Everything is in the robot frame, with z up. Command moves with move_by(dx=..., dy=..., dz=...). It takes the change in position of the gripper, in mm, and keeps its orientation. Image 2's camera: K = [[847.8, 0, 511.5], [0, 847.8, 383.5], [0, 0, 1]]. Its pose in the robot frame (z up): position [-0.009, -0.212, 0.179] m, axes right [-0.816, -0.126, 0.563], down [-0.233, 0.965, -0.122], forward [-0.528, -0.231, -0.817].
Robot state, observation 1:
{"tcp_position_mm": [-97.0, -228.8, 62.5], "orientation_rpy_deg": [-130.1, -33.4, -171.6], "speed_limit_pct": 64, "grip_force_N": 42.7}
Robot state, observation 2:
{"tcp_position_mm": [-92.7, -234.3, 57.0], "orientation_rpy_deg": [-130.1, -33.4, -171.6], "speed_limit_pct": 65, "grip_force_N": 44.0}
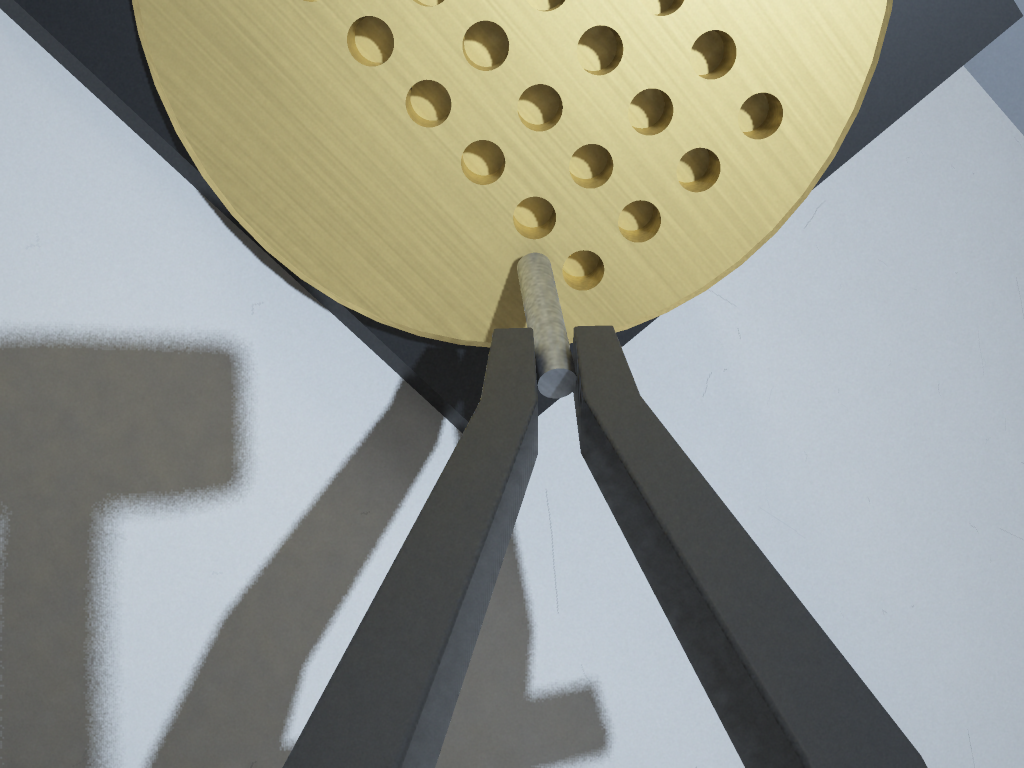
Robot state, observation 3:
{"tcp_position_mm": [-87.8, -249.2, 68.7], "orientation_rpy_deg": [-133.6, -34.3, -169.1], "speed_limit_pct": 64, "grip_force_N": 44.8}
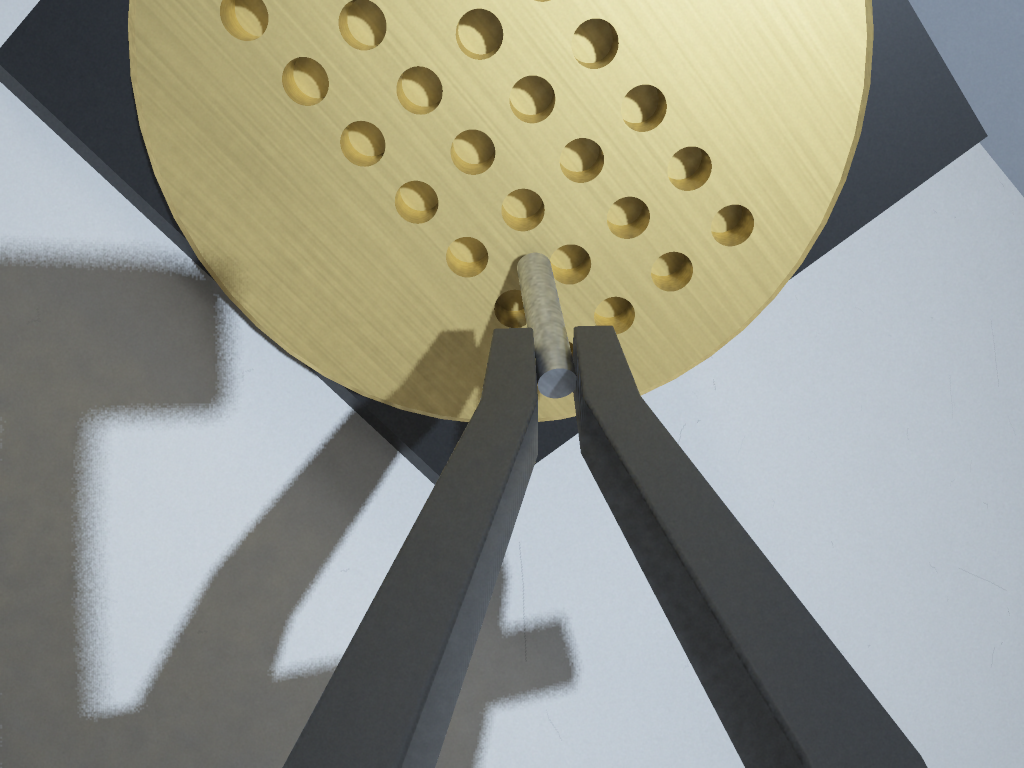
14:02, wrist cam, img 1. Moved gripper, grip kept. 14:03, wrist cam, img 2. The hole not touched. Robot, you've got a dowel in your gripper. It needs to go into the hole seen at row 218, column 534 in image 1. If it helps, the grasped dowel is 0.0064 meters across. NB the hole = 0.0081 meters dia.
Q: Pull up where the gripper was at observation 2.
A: [-92.7, -234.3, 57.0]
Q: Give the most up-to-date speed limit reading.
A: 64%
